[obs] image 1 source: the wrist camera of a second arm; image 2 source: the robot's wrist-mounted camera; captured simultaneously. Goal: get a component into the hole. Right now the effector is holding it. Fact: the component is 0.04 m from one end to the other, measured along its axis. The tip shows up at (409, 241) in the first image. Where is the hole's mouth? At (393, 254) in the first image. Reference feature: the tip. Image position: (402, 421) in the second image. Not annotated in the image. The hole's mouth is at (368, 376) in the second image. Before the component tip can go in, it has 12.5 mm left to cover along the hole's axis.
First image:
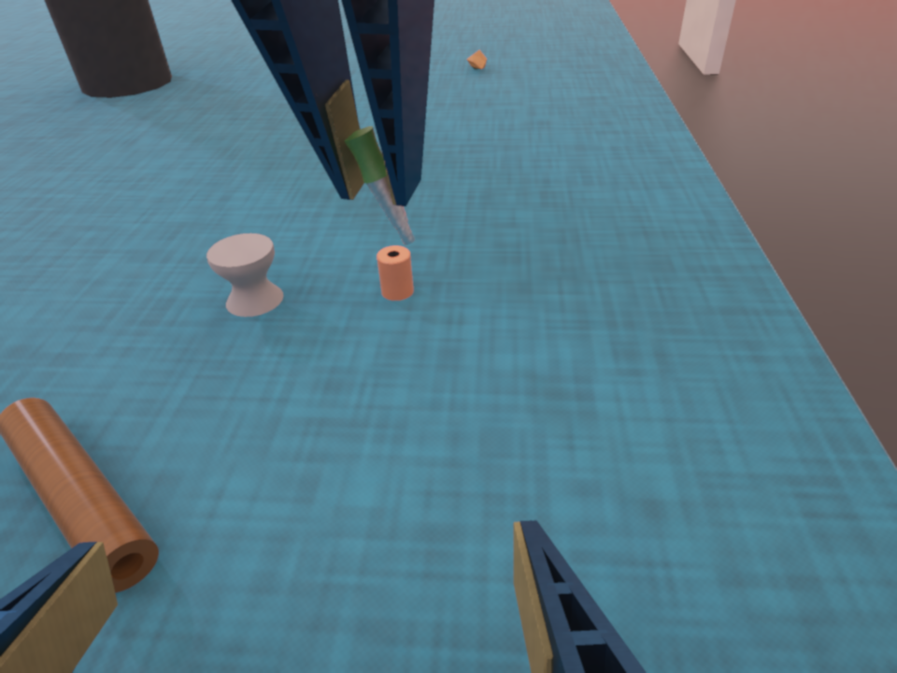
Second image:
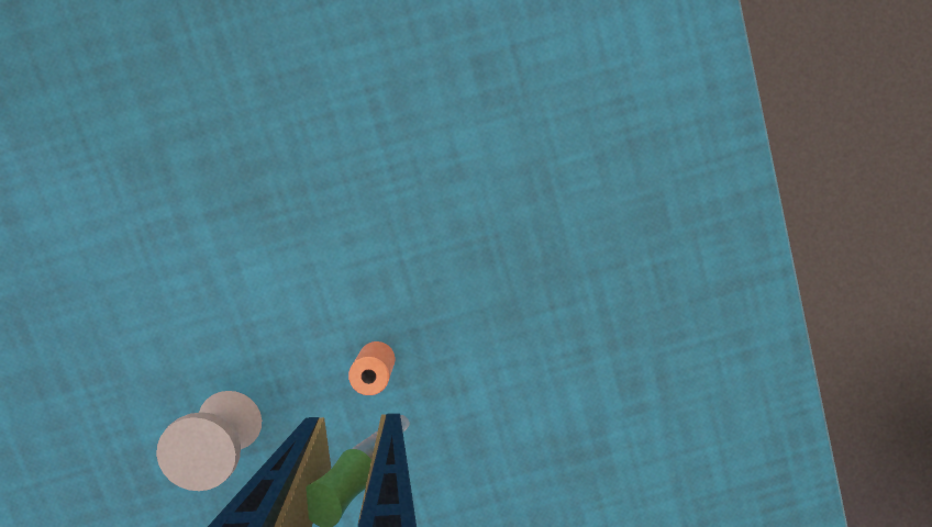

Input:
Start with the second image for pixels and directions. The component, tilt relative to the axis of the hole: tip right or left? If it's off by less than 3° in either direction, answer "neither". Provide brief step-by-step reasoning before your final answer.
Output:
Tip at (402, 421)
30 mm back along its center line: (347, 478)
If it were straight, that would be at (390, 479)
The difference has a component of 41.1 px left
At about 4.25 px/mm, that's 41.1 / 4.25 = 9.7 mm
Its rear end leans asin(9.7 / 30) = 19° that way, so its tip points right
=> Right
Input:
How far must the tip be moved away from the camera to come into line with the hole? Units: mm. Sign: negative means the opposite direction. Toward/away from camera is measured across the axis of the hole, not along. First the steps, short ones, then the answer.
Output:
The second image: tip at (402, 421), hole at (368, 376)
The first image: tip at (409, 241), hole at (393, 254)
Let g be the gap along the axis, d the offset away from the second image's camera, and s the offset to the right in the second image
s ≈ 14.2 mm
In the second image it looks 7.9 mm out along the axis: 0.38 g + 0.92 d - 0.11 s = 7.9
In the first image it looks 3.6 mm out along the axis: 0.86 g - 0.35 d - 0.37 s = 3.6
Solving: g = 12.4 mm, d = 5.2 mm
=> -5.2
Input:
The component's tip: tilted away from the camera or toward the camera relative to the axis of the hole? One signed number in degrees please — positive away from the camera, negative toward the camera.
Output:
-8
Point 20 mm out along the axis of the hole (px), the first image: (387, 206)
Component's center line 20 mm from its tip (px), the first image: (385, 190)
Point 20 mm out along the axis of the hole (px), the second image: (356, 402)
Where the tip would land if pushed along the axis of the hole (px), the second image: (406, 404)
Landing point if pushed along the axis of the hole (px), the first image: (412, 271)
